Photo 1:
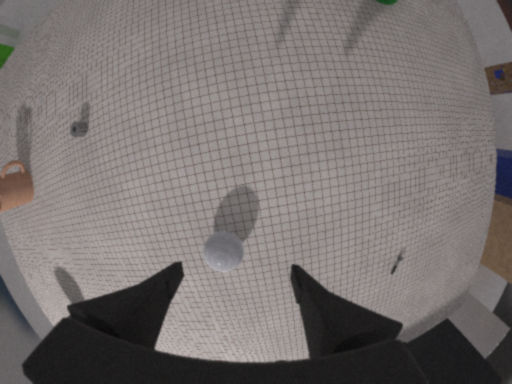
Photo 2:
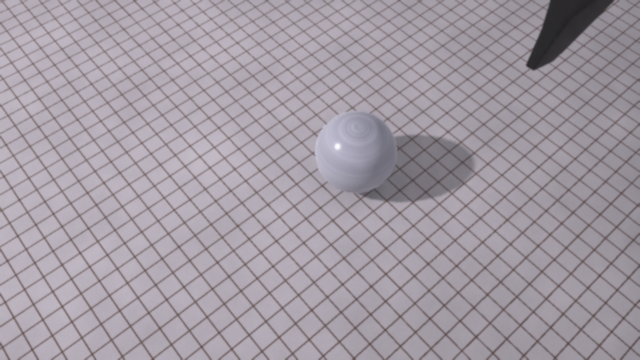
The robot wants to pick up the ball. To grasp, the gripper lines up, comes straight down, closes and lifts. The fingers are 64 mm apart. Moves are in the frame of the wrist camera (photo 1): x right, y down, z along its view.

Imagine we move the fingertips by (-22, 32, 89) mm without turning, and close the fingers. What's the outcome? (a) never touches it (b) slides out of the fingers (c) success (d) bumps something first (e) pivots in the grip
b

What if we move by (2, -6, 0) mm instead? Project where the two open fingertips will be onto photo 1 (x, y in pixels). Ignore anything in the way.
(185, 260) and (293, 262)

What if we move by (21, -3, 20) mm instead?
(221, 255) and (314, 254)

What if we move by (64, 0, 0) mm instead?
(291, 271) and (382, 261)

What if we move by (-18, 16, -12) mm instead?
(151, 296) and (259, 306)
